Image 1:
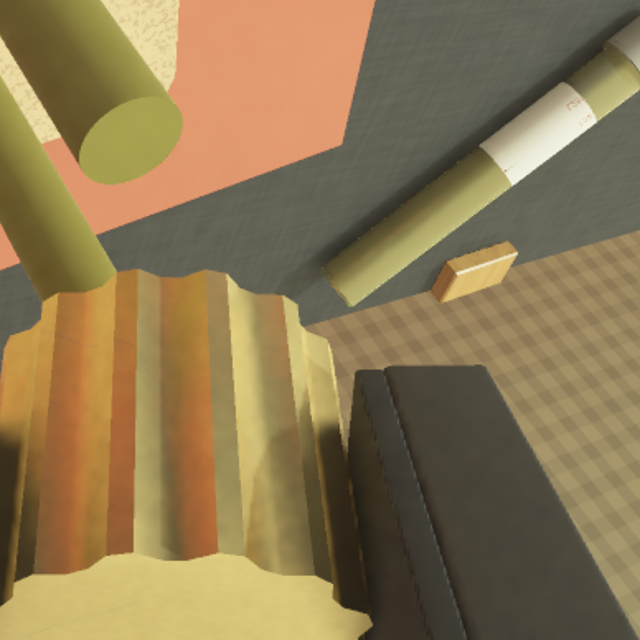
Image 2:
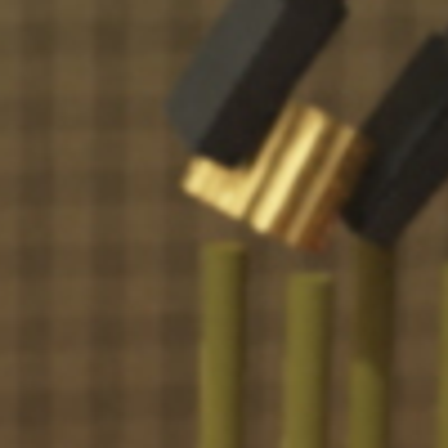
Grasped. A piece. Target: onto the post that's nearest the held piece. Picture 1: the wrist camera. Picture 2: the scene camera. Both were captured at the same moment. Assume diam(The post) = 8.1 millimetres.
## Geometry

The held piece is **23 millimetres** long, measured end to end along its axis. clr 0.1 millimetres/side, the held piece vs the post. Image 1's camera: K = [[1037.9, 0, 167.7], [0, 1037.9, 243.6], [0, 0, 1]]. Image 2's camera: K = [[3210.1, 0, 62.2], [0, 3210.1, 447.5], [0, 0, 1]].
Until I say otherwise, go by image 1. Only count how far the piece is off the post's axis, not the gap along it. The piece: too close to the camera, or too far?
Too close
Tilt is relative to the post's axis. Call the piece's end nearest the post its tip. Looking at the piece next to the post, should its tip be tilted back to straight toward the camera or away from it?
Its tip should be tilted back toward the camera.
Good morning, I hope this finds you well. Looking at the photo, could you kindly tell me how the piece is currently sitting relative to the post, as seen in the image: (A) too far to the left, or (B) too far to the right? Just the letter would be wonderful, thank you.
B
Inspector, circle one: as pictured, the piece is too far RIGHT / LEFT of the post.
Right
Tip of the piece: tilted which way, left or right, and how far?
24° to the right
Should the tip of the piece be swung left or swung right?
It should be swung left.
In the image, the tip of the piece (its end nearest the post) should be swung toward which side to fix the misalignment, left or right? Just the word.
left
